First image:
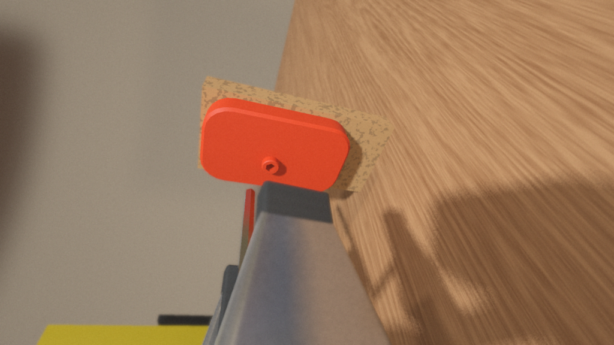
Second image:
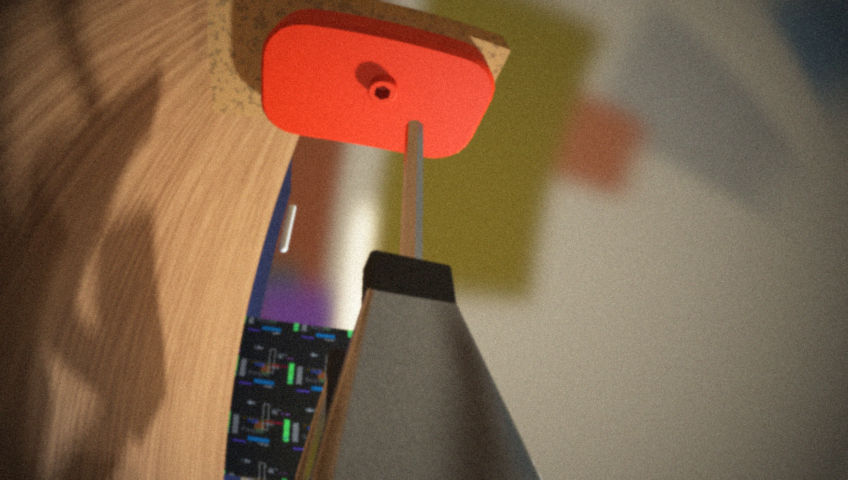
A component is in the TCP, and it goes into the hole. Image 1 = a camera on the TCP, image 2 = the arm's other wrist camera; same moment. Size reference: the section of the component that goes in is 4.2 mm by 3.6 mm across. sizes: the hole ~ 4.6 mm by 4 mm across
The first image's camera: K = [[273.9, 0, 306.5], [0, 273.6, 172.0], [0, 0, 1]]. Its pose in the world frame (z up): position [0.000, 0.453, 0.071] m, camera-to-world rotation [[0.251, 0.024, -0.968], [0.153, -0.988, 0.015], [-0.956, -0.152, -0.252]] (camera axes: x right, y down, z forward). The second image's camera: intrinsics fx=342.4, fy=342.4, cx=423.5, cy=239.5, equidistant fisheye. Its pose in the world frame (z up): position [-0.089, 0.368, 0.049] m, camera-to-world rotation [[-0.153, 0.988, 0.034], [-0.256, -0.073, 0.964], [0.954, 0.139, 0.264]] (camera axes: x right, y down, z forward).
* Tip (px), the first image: [250, 192]
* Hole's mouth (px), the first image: [270, 167]
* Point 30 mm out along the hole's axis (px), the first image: [270, 218]
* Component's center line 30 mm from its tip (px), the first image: [246, 244]
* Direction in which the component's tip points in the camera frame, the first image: [-0.14, -0.48, 0.87]
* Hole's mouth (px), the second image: [382, 92]
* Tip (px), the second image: [414, 124]
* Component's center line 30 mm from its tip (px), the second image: [411, 244]
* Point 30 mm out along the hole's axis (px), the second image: [374, 170]
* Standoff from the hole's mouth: 15 mm
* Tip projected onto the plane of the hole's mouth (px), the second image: [413, 91]
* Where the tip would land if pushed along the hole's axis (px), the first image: [252, 169]

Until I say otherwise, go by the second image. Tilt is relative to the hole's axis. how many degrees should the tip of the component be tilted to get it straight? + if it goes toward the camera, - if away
-10°

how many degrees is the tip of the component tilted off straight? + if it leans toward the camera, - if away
+10°

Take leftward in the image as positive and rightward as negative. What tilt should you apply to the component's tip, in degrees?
2°

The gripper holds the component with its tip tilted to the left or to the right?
The tip is tilted to the right.

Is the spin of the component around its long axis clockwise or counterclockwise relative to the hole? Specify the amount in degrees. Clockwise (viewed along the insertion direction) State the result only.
Clockwise, 6°
